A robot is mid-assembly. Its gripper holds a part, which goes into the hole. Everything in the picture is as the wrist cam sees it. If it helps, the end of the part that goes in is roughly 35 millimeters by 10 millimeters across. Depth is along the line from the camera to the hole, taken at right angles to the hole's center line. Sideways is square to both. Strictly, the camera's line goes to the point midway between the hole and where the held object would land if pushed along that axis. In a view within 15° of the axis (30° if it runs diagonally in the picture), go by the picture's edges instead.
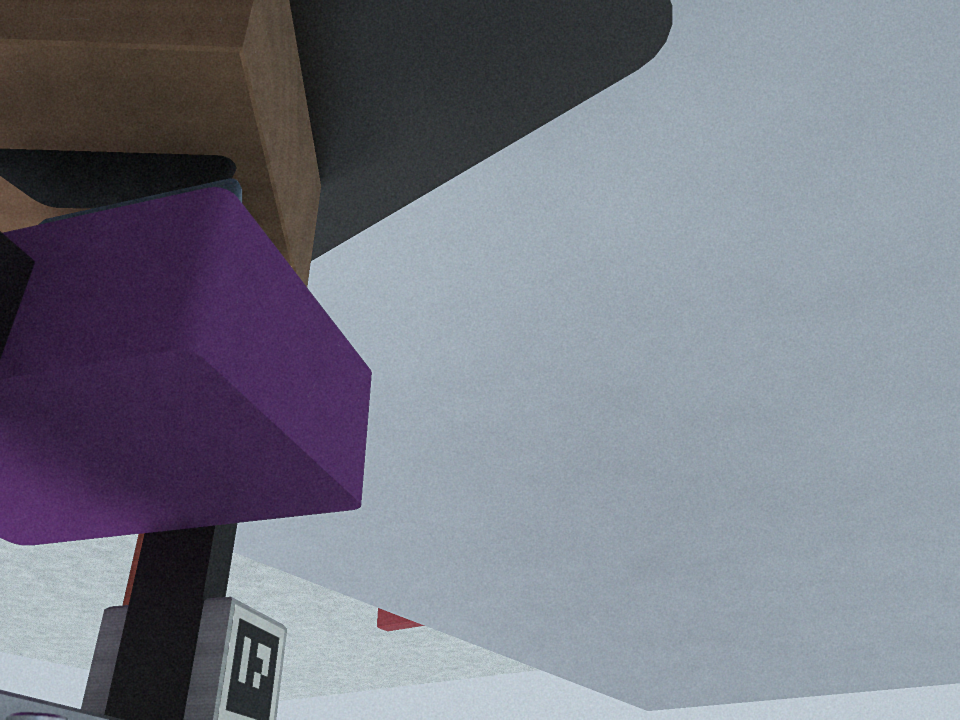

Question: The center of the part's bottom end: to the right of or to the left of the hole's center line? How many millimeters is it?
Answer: 6.4 mm right

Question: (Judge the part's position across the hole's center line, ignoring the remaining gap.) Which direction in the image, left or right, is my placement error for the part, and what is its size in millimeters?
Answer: Right, 6.4 mm

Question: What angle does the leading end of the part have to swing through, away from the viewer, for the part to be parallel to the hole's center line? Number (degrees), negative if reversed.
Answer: 0.0

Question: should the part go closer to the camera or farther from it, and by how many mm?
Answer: closer to the camera, 0.7 mm

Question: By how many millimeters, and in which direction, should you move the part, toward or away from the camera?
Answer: 0.7 mm toward the camera

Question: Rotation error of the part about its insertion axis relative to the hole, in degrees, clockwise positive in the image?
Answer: -18.4
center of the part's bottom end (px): [153, 220]
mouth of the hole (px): [116, 181]

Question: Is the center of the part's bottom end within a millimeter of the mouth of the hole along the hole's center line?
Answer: no
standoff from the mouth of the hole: 4.3 mm
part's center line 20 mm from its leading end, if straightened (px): [124, 329]
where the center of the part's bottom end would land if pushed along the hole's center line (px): [159, 199]
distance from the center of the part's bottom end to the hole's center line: 6.4 mm
